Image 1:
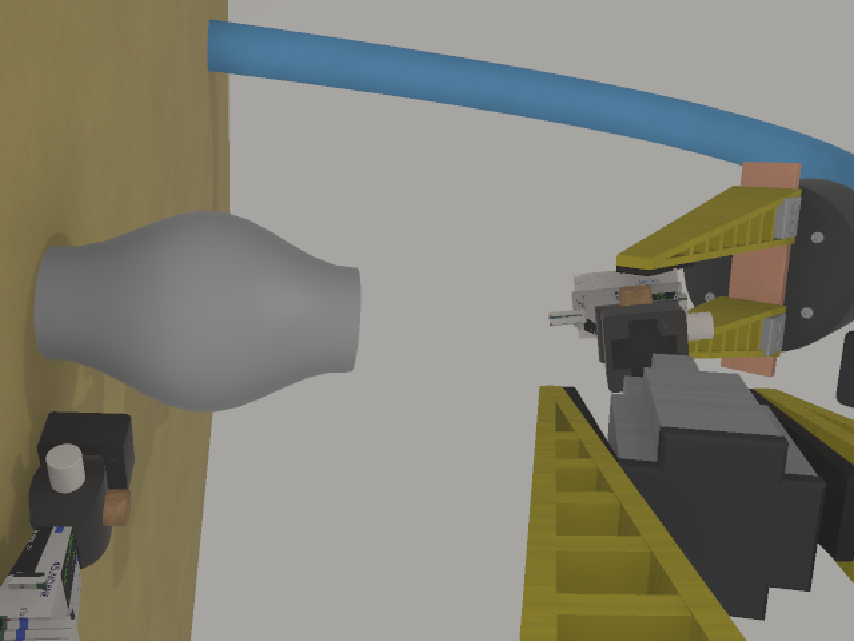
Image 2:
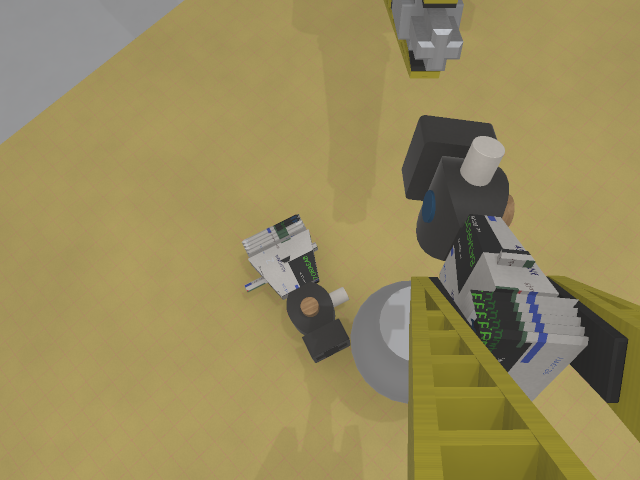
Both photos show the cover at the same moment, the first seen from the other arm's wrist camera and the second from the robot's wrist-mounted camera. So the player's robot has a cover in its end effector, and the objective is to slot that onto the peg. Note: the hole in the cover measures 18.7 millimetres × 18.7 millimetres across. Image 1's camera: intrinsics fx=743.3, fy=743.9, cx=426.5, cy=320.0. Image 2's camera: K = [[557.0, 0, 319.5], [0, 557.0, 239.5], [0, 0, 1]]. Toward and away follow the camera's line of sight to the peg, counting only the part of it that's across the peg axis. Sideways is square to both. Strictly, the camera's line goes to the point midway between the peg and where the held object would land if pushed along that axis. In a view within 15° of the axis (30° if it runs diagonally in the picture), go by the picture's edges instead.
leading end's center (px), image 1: (646, 352)
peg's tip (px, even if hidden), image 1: (667, 394)
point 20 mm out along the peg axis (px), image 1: (657, 365)
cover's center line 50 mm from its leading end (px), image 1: (631, 314)
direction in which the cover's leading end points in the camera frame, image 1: [-0.18, 0.22, -0.96]
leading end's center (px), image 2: (445, 148)
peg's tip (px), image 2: (439, 52)
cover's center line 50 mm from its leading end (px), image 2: (476, 279)
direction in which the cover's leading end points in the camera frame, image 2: [0.00, -0.75, 0.66]
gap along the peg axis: 60.4 mm
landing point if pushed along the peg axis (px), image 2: (419, 48)
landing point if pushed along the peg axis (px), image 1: (672, 432)
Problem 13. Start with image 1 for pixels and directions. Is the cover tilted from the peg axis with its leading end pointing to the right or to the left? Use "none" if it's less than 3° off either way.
none
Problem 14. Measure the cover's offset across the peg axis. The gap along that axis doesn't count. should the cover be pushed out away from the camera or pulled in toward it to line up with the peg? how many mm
pulled in toward the camera, 8.1 mm
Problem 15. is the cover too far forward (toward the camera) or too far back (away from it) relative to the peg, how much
too far back, 8.1 mm
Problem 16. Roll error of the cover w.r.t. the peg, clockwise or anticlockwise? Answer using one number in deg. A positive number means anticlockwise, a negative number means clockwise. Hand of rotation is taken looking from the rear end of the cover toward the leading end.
-8.3
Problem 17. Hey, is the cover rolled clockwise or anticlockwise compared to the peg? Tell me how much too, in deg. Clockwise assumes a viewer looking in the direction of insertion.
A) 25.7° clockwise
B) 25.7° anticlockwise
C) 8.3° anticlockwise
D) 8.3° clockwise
D
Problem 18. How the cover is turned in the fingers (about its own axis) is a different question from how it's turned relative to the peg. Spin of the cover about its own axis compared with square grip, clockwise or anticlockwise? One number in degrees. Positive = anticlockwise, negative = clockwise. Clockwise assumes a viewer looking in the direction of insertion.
-8.3
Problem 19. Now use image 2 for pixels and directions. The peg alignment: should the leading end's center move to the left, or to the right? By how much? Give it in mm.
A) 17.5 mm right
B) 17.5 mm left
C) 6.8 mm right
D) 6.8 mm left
C
